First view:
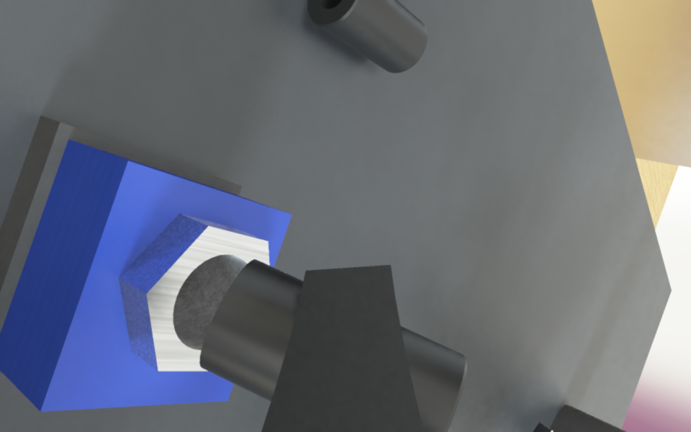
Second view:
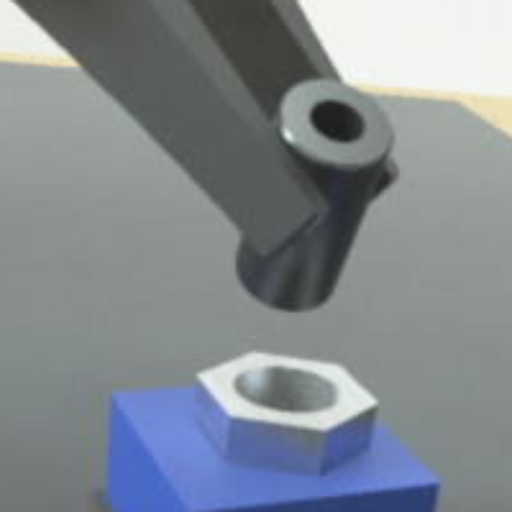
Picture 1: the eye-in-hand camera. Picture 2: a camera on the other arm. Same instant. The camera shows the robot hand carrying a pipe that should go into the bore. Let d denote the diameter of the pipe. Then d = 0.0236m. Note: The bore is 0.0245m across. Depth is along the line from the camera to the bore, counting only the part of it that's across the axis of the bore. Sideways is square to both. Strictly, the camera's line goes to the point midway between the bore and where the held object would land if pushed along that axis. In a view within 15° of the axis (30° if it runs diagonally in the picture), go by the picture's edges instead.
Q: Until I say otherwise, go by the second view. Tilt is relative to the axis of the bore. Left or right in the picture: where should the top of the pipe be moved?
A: Left
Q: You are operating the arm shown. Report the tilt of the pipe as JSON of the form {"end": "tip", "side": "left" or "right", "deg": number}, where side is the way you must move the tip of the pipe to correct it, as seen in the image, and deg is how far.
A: {"end": "tip", "side": "right", "deg": 8.4}
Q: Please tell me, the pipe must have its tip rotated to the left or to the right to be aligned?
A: To the right.
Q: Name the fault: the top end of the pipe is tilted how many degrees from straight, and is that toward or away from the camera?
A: 30.6 degrees toward the camera
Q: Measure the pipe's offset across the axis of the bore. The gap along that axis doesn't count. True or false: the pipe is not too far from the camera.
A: False
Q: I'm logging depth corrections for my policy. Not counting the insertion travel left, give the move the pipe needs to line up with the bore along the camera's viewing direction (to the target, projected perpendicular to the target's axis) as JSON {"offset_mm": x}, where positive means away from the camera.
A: {"offset_mm": -16}
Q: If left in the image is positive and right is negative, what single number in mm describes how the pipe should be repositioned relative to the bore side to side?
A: -3 mm
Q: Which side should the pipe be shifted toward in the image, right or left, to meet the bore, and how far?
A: Right, 3 mm
